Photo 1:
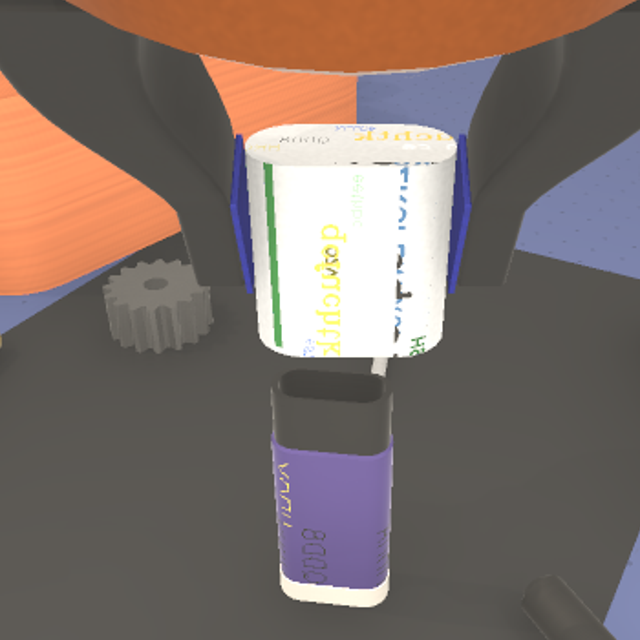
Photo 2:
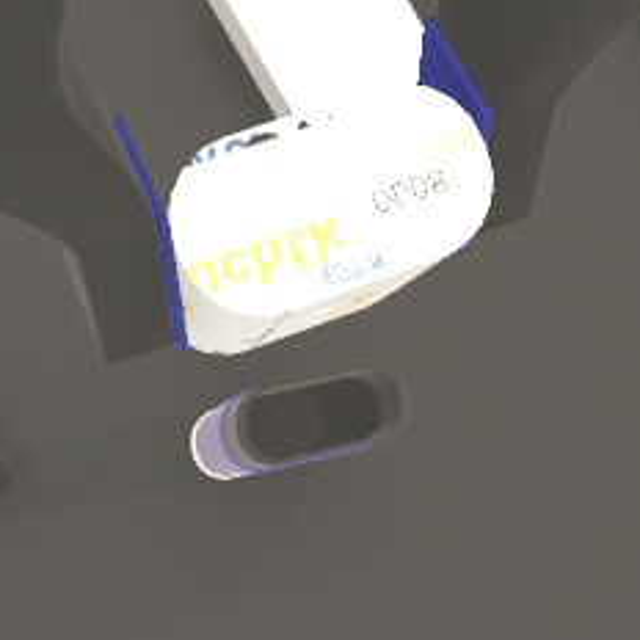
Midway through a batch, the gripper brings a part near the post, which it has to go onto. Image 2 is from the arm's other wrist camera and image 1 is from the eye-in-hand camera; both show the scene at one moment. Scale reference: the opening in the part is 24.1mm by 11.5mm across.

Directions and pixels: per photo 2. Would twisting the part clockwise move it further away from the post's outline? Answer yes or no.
No

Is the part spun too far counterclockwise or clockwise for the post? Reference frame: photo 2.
Counterclockwise

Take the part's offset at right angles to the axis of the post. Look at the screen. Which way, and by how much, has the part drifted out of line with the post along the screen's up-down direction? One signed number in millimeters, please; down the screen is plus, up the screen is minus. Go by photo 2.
-14.4 mm

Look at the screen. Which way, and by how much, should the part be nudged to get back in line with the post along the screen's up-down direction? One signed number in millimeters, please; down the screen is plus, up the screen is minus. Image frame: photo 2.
+14.4 mm

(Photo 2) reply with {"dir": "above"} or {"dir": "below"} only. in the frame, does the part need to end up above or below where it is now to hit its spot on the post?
{"dir": "below"}

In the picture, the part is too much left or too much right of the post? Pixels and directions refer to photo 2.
Too much left

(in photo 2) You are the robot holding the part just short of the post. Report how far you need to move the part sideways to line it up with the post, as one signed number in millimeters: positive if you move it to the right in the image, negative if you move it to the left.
+9.2 mm

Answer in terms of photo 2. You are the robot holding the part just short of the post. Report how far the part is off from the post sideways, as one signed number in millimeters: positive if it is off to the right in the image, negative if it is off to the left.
-9.2 mm
